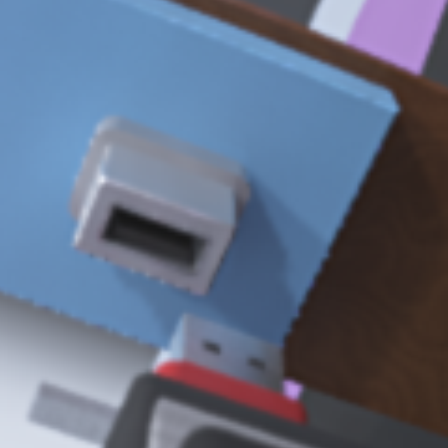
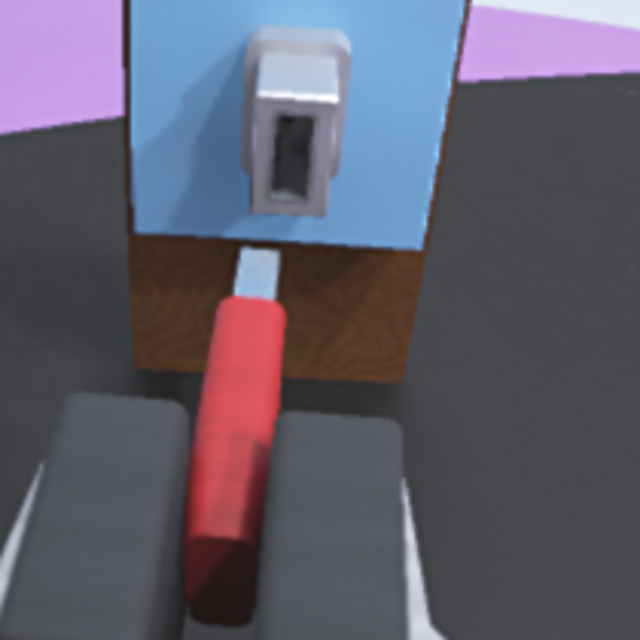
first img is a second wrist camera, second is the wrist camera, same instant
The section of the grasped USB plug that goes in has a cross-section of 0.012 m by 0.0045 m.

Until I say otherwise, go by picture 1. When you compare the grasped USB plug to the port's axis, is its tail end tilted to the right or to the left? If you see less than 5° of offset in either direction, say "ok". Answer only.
ok

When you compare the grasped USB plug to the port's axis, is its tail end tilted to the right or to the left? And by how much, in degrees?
1° left

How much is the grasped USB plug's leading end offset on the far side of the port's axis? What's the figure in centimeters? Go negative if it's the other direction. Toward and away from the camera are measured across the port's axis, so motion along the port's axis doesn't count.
+0.7

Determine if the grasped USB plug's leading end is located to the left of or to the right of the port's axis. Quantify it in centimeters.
0.9 cm right

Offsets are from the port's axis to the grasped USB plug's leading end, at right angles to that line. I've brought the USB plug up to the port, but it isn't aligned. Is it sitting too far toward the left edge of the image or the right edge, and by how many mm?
The right edge, 9 mm
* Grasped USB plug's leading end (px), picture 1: x=226, y=344
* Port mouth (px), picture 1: x=154, y=239
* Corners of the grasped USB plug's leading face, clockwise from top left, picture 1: x=184, y=310, x=283, y=346, x=267, y=377, x=170, y=342
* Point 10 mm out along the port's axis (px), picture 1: x=150, y=274
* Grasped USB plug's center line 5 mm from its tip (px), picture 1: x=226, y=368
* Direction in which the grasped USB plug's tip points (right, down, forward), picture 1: [0.00, -0.51, 0.86]
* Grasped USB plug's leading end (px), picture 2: x=258, y=289
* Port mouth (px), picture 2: x=292, y=158
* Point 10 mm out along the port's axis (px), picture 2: x=290, y=199
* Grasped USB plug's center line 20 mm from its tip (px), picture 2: x=242, y=403
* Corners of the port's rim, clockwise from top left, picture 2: x=276, y=114, x=315, y=116, x=307, y=200, x=270, y=198
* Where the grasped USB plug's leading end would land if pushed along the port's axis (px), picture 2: x=263, y=226
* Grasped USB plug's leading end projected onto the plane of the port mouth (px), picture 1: x=225, y=290

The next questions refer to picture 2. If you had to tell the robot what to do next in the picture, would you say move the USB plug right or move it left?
I'd say move it right.

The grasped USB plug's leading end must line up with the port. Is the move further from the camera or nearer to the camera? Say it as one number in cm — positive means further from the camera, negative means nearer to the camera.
-1.1

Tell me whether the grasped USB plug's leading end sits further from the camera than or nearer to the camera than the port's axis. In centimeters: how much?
1.1 cm further
